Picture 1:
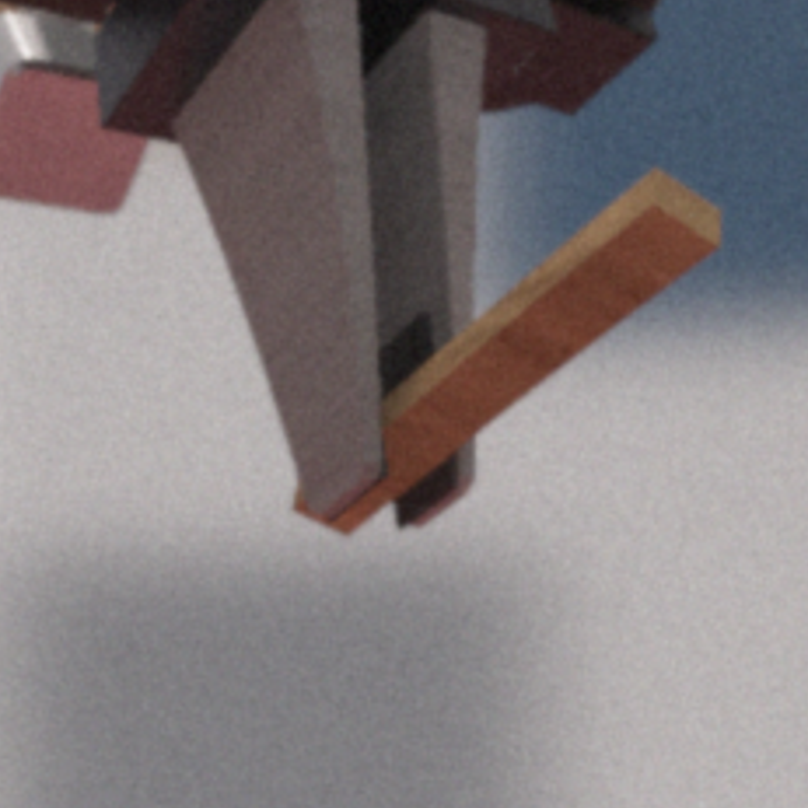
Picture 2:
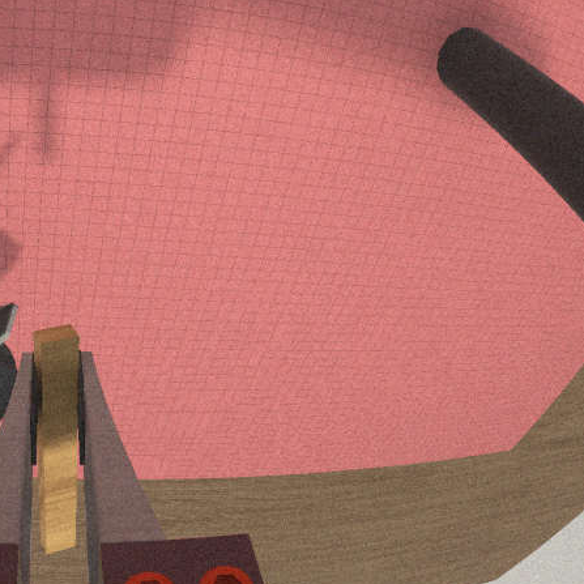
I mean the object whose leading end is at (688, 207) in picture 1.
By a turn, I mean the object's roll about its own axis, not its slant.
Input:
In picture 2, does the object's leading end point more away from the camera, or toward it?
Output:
away
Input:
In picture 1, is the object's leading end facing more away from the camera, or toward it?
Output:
toward
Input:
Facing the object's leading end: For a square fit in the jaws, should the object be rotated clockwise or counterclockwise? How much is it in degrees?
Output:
counterclockwise, 20 degrees
